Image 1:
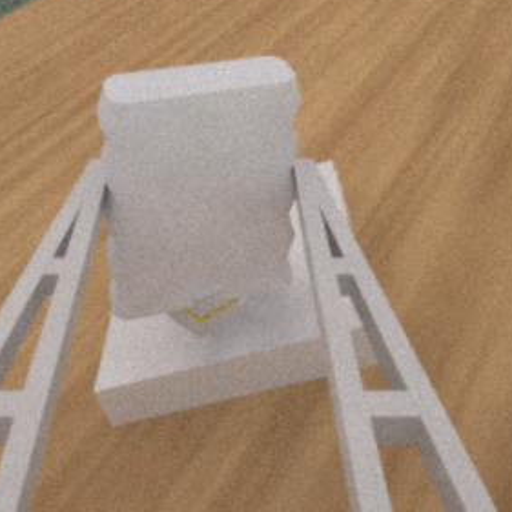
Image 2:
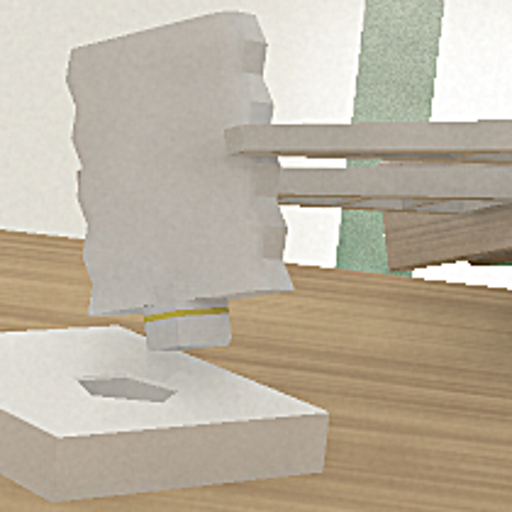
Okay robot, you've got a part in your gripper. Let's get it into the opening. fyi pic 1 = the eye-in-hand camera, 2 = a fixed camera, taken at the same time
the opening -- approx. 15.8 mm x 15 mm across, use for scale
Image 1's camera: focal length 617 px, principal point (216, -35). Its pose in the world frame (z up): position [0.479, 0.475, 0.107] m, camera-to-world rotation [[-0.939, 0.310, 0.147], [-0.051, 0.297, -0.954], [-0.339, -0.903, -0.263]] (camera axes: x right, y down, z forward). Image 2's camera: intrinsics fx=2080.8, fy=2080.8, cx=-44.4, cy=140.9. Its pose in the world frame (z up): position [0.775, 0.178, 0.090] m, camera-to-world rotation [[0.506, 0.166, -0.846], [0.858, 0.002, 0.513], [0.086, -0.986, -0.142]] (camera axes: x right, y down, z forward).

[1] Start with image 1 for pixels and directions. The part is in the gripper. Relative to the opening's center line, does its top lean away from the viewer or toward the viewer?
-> toward
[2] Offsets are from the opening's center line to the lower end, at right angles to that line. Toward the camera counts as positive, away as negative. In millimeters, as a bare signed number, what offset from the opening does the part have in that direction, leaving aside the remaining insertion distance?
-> 15.3
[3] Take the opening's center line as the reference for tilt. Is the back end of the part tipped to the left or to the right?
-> right
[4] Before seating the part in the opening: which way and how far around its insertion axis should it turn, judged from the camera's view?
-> clockwise 17°
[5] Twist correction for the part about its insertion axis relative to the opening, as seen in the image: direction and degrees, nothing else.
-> clockwise 17°
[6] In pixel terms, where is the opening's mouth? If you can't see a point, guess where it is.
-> (199, 272)
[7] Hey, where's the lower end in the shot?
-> (202, 308)
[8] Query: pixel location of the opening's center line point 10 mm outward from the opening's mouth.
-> (183, 237)
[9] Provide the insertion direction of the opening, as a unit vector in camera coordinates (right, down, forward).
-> [0.34, 0.90, 0.26]
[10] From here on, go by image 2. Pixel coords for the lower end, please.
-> (193, 347)
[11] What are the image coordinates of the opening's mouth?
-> (126, 387)
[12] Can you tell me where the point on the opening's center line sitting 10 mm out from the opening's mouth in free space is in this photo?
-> (133, 323)
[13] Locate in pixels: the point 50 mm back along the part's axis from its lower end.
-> (161, 39)
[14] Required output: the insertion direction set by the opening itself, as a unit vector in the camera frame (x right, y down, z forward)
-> [-0.09, 0.99, 0.14]
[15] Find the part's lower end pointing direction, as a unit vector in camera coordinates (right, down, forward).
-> [0.08, 0.98, -0.16]
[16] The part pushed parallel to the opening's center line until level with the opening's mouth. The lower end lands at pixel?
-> (190, 375)
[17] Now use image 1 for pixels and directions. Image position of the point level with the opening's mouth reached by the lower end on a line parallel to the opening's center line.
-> (210, 325)
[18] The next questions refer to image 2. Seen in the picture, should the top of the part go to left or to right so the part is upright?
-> right
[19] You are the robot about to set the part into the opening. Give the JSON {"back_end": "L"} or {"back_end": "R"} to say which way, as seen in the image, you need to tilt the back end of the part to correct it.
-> {"back_end": "R"}
